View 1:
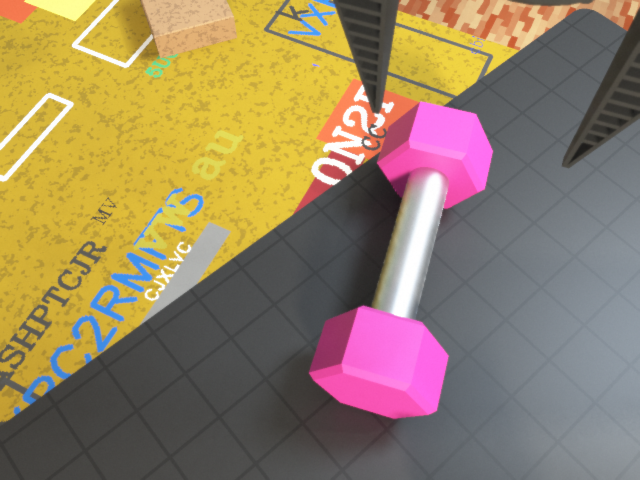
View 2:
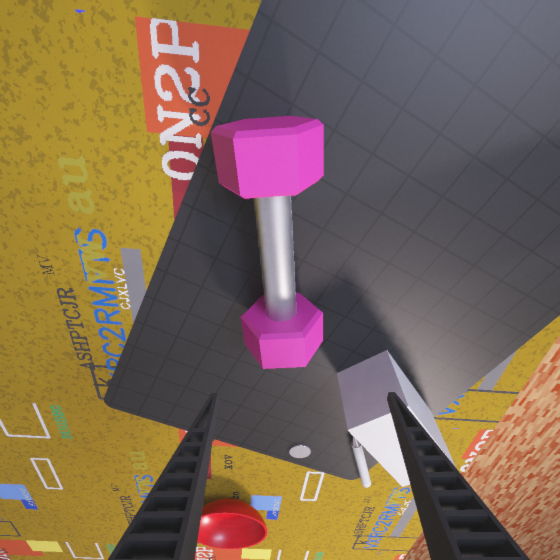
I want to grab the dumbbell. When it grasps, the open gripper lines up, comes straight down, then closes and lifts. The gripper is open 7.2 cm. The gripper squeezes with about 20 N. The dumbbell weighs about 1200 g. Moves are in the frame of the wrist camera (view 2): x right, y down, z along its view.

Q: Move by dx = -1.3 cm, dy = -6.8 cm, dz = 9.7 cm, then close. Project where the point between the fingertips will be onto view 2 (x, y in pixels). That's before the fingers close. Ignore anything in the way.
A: (275, 254)

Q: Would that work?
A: Yes
